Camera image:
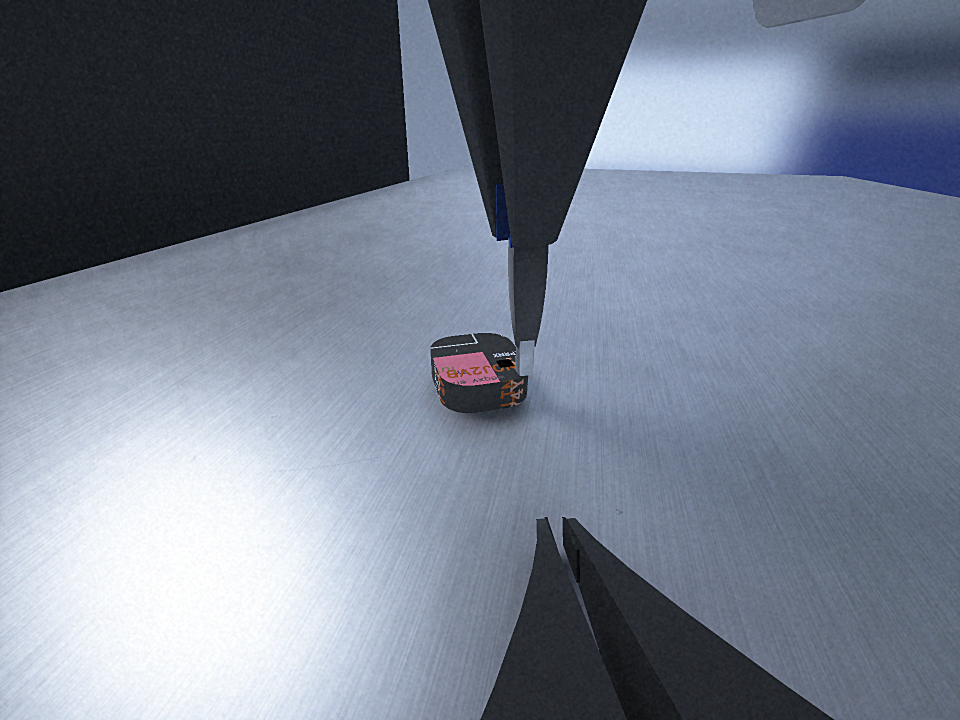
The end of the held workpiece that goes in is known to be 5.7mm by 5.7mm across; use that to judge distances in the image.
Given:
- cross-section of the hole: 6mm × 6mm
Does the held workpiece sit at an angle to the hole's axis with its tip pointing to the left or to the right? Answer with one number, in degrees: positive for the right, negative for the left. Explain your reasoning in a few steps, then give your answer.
Tip at x=524, y=372
30 mm back along its center line: x=526, y=294
If it were straight, that would be at x=529, y=297
The difference has a component of 3.1 px to the left
At about 2.92 px/mm, that's 3.1 / 2.92 = 1.1 mm
Its upper end leans asin(1.1 / 30) = 2° that way, so its tip points to the right
Final answer: 2
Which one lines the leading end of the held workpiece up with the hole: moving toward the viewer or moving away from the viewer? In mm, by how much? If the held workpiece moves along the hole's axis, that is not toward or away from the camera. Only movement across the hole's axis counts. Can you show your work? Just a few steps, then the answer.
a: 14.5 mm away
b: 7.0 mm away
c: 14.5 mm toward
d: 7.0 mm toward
Tip at x=524, y=372, hole at x=505, y=363
Gap along the axis ≈ 0.4 mm
Pushed straight in, it lands at x=524, y=373
Its miss has a component of 9.1 px toward the viewer
Scale that way ≈ 1.3 px/mm
Offset = 9.1 / 1.3 = 7.0 mm
Final answer: b
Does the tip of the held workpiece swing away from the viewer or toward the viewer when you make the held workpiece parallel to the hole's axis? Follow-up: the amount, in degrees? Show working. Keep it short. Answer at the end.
Tip at x=524, y=372
30 mm back along its center line: x=526, y=294
If it were straight, that would be at x=529, y=297
The difference has a component of 2.9 px away from the viewer
At about 1.01 px/mm, that's 2.9 / 1.01 = 2.9 mm
Its upper end leans asin(2.9 / 30) = 6° that way, so its tip points toward the viewer
Final answer: 6 degrees away
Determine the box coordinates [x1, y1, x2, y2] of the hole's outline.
[495, 358, 515, 368]
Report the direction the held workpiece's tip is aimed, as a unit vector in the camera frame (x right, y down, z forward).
[0.02, 0.92, 0.40]
